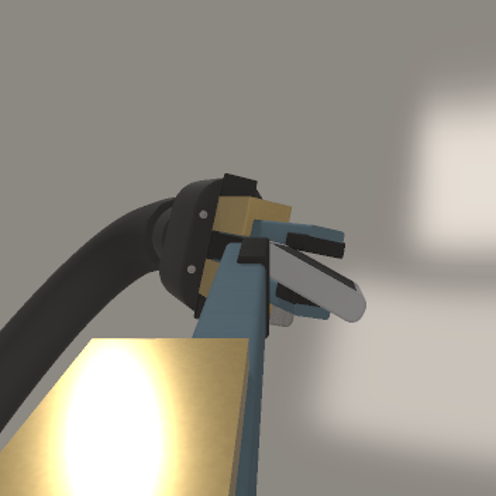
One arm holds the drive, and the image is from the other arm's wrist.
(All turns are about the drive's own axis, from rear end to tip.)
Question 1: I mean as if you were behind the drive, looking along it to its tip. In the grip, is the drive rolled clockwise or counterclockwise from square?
Counterclockwise
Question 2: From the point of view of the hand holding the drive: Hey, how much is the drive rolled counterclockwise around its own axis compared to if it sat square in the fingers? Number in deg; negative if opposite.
18
